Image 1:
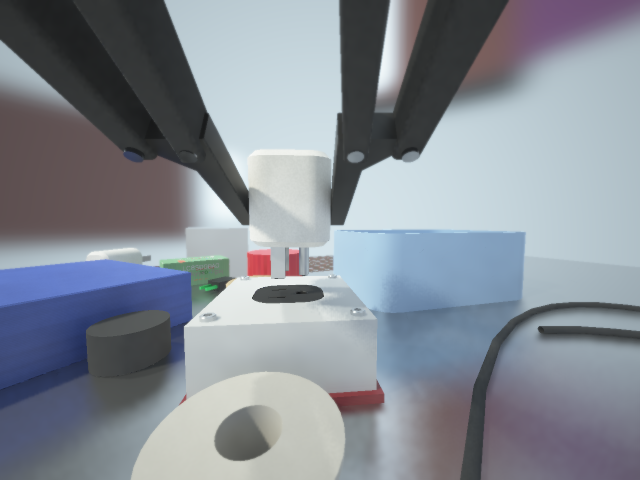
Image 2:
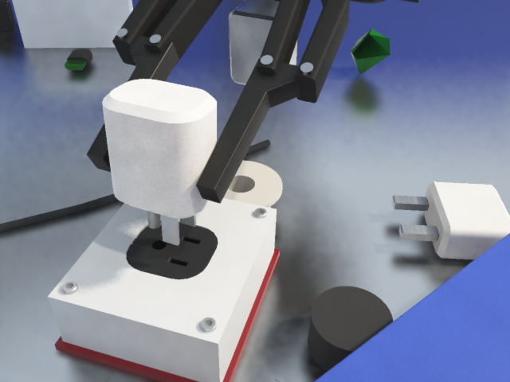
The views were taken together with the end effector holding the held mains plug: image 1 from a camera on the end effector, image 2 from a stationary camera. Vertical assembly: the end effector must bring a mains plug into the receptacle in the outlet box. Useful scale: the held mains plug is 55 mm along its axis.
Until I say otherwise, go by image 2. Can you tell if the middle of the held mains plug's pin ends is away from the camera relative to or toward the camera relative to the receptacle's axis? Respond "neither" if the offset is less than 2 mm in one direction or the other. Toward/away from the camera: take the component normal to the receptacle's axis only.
neither
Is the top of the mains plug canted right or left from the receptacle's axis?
right
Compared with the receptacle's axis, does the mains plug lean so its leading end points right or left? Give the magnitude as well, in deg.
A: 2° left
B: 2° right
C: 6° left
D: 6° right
A
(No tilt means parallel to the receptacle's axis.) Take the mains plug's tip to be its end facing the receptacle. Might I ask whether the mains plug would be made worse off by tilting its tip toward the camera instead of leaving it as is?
Yes
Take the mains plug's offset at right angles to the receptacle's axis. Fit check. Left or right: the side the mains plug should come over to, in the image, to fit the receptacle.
Right
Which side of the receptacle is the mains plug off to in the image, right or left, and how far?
Left, 1.0 mm
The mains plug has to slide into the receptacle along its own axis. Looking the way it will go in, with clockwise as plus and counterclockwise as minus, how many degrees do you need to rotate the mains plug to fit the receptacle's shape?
-6°
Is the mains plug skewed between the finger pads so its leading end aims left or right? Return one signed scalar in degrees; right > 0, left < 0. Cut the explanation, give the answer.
1
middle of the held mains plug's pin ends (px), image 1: (291,274)
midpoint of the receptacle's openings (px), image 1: (289,292)
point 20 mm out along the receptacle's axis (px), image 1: (288,251)
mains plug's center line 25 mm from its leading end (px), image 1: (291,221)
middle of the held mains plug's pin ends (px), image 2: (168,229)
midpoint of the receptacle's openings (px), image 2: (172,247)
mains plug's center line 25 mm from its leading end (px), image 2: (164,173)
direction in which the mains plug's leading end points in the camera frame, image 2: [-0.04, 0.84, 0.54]
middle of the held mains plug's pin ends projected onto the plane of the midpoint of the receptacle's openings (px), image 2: (169,246)
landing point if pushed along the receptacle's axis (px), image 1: (291,292)
